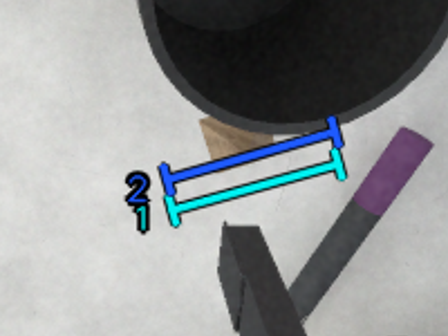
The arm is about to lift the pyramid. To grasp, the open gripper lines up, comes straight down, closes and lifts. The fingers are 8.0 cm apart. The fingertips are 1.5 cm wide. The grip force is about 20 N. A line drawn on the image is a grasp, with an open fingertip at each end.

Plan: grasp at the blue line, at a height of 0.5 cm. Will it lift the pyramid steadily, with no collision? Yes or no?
No
